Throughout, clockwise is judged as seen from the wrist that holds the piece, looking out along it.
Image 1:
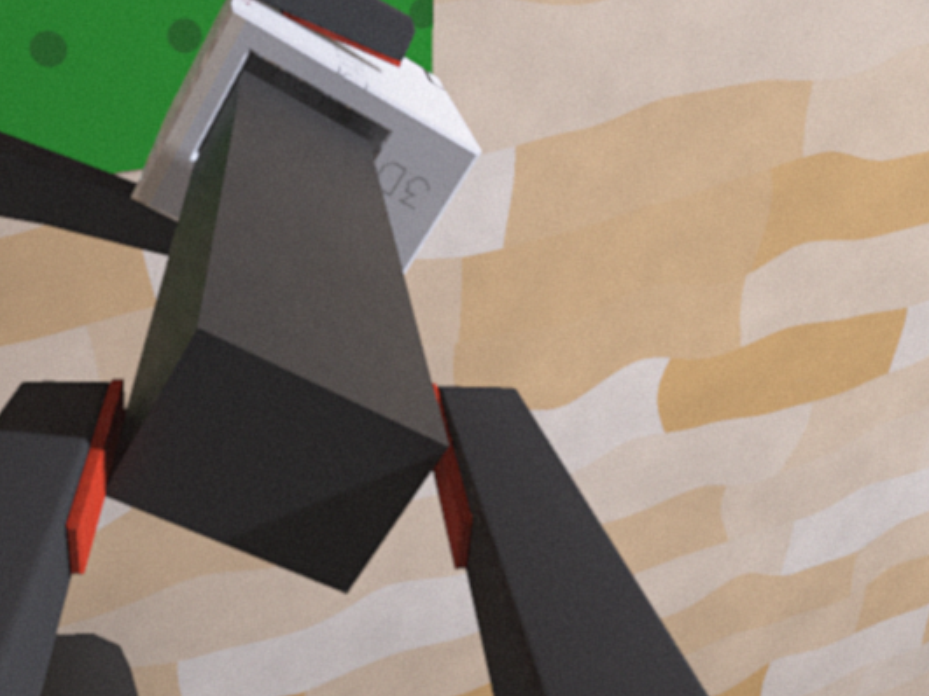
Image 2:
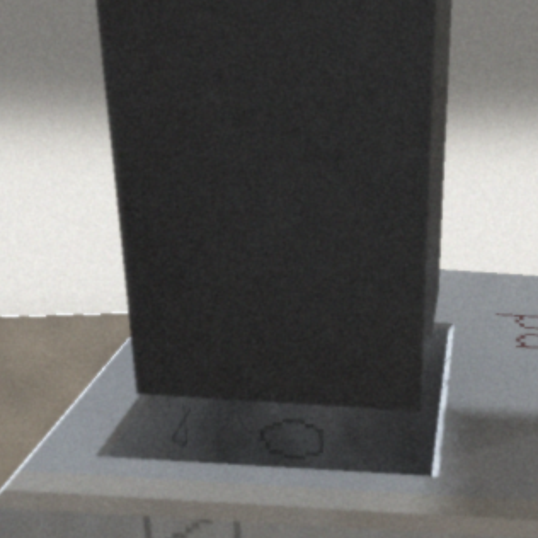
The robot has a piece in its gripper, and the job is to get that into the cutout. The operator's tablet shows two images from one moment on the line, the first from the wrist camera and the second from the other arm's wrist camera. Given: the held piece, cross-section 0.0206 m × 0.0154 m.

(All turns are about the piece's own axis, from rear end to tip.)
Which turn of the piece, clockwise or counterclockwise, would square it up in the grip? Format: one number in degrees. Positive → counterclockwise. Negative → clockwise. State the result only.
27
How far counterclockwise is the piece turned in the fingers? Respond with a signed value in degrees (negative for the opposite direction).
-27
